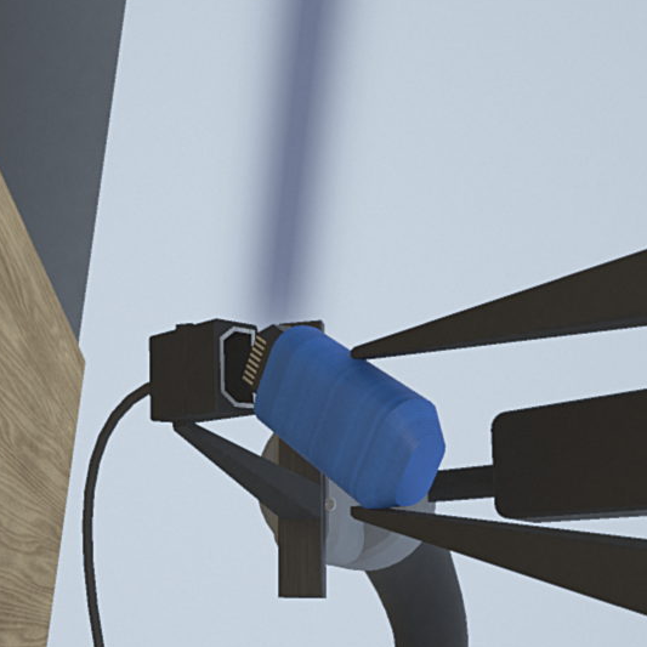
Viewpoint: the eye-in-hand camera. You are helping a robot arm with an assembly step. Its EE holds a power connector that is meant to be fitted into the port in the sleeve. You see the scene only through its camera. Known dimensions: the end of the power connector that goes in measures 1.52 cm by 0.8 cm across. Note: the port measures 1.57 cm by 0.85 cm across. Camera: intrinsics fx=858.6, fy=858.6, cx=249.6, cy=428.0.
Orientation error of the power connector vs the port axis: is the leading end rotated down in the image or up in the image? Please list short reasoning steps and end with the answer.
Leading end at [263, 357]
30 mm back along its center line: [352, 422]
If it were straight, that would be at [375, 334]
The difference has a component of 81.5 px down in the image
At about 5.37 px/mm, that's 81.5 / 5.37 = 15.2 mm
Its rear end leans asin(15.2 / 30) = 30° that way, so its leading end points up in the image
So: Up

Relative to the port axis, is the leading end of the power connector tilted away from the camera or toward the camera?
Away

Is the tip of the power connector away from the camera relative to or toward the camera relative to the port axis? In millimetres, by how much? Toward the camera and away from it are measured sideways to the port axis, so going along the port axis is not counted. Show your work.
Leading end at [263, 357], port at [238, 367]
Gap along the axis ≈ 7.7 mm
Pushed straight in, it lands at [238, 362]
Its miss has a component of 1.5 px away from the camera
Scale that way ≈ 3.34 px/mm
Offset = 1.5 / 3.34 = 0.4 mm
So: Away, 0.4 mm

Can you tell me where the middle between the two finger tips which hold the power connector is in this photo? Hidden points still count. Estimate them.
[357, 432]

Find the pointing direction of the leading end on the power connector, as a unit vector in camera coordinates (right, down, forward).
[-0.54, -0.46, 0.70]
